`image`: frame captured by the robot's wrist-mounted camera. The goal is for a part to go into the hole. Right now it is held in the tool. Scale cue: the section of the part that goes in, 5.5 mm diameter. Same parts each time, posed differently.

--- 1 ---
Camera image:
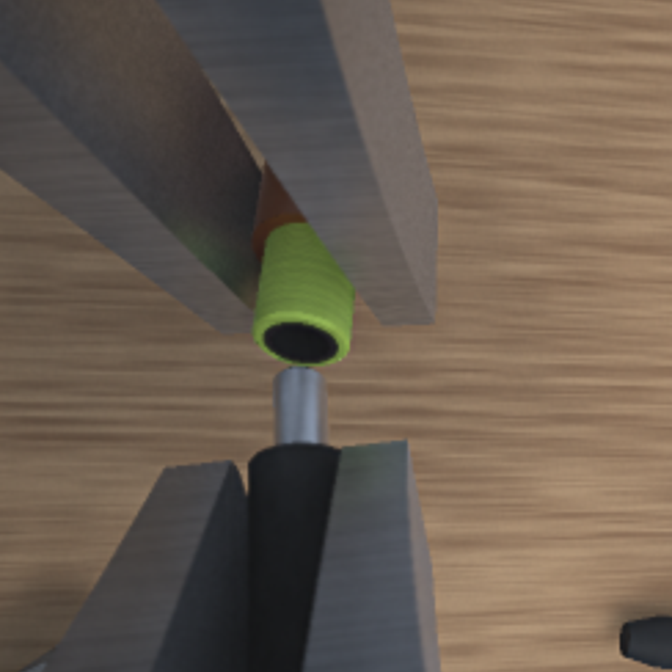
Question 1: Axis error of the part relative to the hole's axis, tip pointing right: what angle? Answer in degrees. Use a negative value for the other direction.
-7.3
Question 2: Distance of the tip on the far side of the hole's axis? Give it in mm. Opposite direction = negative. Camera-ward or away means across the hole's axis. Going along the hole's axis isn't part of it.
+1.3
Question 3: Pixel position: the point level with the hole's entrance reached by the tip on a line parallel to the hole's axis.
[303, 350]

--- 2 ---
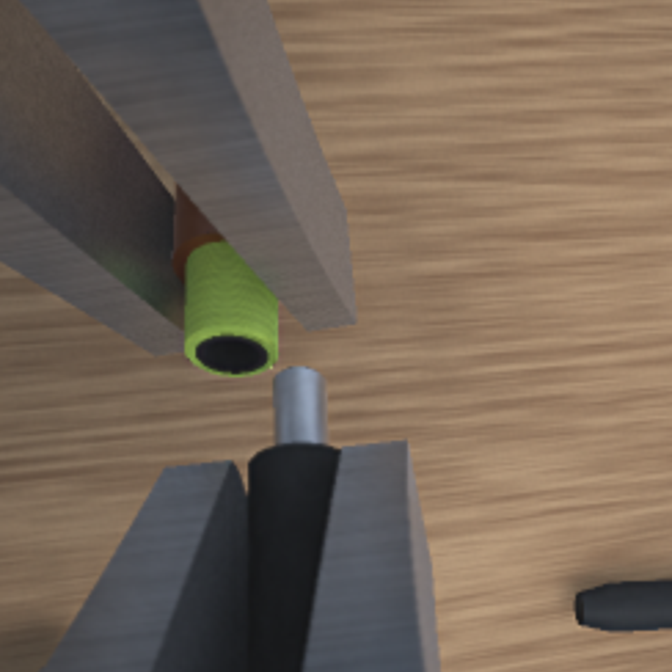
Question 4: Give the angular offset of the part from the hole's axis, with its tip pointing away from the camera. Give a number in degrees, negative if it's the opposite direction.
0.0
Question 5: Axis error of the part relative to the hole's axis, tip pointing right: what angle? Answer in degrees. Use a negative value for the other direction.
0.0
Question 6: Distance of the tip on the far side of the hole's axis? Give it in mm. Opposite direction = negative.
-6.6
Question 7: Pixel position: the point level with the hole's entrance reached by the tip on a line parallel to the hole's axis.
[298, 324]

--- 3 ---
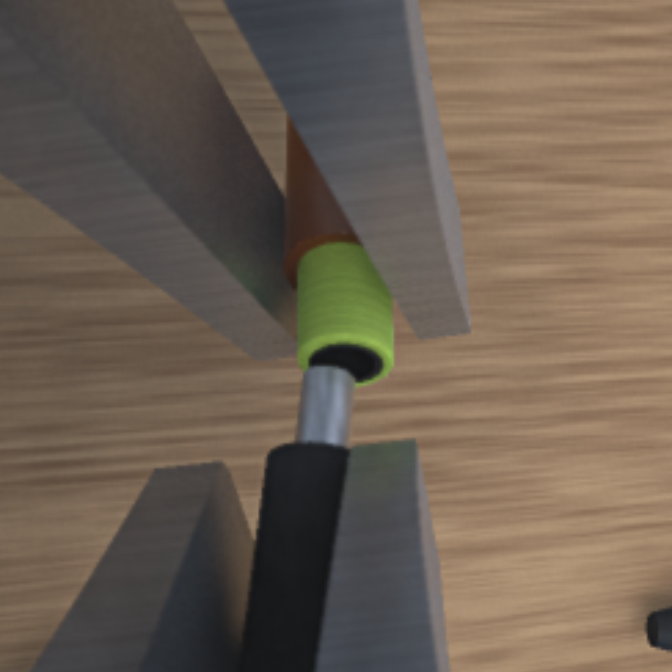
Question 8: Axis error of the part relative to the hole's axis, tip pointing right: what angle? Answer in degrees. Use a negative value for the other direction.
+5.3
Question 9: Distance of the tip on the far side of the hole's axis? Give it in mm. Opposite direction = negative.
+1.4
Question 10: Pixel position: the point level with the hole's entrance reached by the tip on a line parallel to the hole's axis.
[329, 370]

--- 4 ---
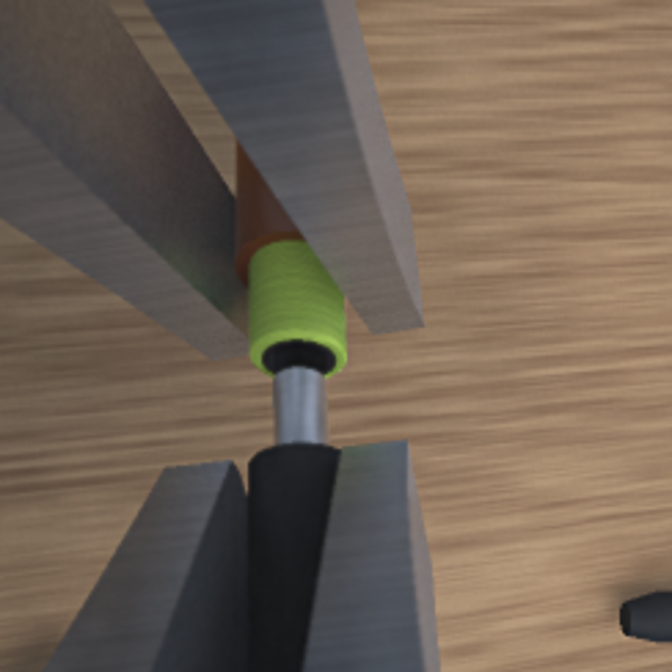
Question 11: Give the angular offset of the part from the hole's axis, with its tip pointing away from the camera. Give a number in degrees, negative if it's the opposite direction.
0.0
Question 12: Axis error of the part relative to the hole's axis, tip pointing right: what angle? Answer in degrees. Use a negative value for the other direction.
0.0
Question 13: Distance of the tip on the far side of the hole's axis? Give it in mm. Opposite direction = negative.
0.0
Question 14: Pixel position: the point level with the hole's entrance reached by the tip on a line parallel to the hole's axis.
[299, 360]

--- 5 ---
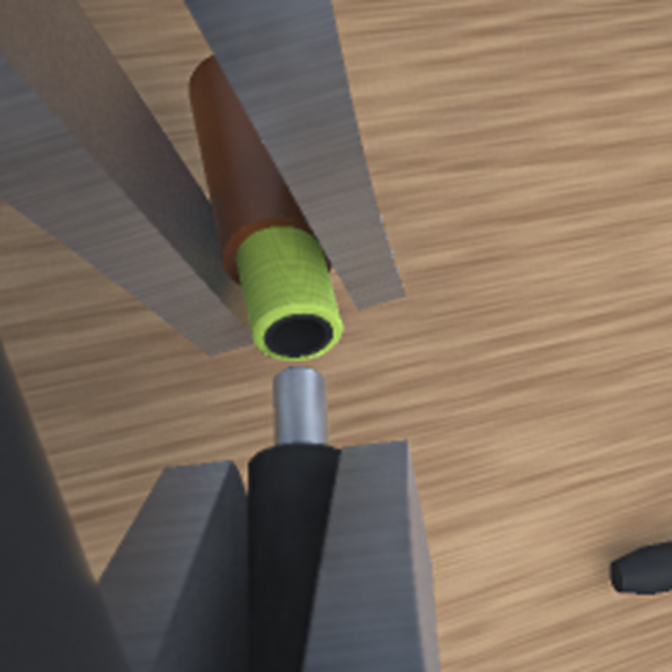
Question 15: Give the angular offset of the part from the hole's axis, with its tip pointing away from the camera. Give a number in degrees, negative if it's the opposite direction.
-3.1
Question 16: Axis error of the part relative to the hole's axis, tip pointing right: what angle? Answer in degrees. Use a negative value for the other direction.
+9.6
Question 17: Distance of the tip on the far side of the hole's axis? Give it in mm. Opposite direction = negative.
-3.9
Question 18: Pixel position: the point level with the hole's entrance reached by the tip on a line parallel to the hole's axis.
[285, 315]

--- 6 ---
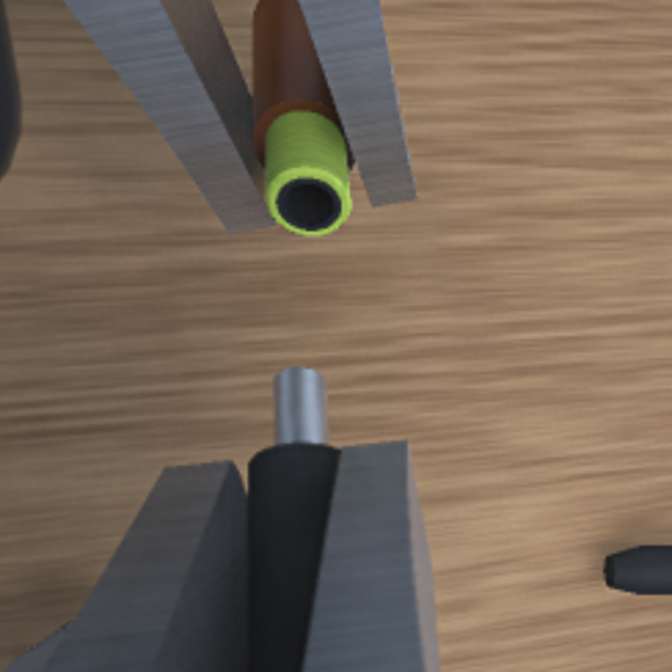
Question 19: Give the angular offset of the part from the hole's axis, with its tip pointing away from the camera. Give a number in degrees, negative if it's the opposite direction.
-10.6
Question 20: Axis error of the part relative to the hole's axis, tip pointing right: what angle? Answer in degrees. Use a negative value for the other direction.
+0.7
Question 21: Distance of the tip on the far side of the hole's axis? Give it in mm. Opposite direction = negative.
+1.0
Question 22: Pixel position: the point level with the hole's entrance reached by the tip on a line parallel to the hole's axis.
[292, 211]

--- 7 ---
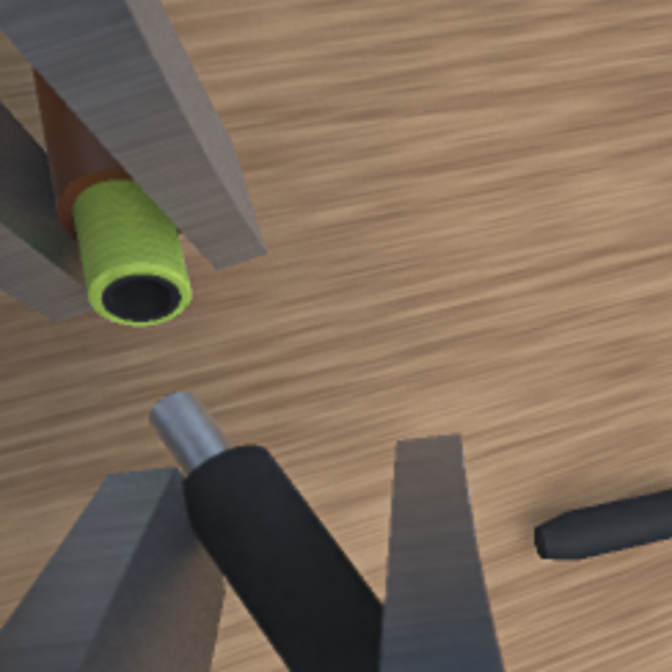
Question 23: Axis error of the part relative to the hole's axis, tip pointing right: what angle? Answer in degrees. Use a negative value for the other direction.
-18.5
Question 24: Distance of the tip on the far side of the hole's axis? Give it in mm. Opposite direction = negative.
+2.1
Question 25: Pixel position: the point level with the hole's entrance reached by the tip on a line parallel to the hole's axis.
[150, 310]

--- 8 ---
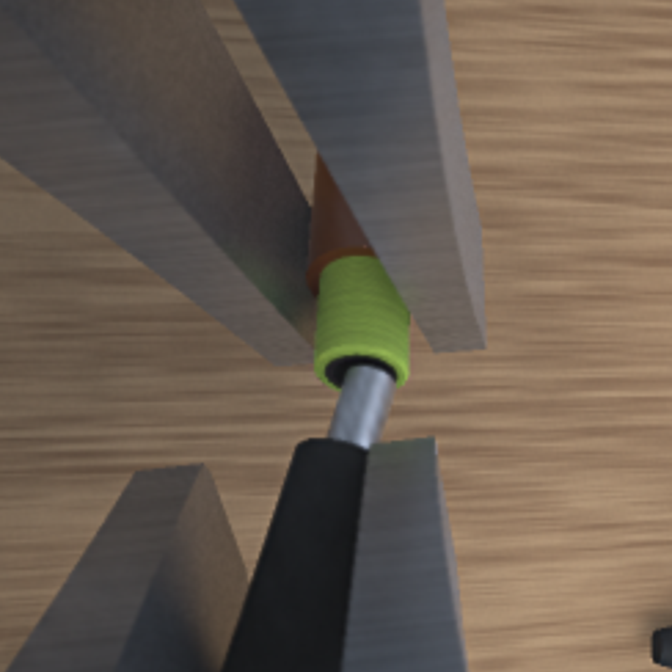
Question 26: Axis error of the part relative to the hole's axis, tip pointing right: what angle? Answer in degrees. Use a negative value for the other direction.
+12.3
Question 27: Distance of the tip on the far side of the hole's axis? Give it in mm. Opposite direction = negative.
-1.1
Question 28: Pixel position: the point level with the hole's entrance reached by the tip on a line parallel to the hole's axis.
[373, 370]
